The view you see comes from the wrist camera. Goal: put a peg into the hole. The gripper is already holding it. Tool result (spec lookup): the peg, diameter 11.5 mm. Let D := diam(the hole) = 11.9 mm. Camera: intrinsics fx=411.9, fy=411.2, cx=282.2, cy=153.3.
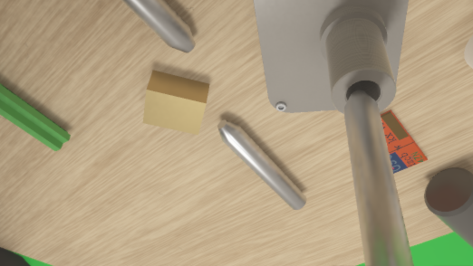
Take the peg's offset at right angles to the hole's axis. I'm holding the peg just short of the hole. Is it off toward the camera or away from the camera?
It's off toward the camera.
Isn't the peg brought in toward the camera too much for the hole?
Yes
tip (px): (358, 96)
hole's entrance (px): (363, 94)
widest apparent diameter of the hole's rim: 35 px
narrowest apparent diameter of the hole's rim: 25 px
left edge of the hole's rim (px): (346, 98)
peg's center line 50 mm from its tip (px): (381, 221)
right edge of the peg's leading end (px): (366, 94)
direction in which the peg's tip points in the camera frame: [0.00, -0.76, 0.66]
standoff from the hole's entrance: 2 mm
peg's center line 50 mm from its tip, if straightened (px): (381, 221)
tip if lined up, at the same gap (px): (364, 97)
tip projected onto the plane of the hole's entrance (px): (357, 93)
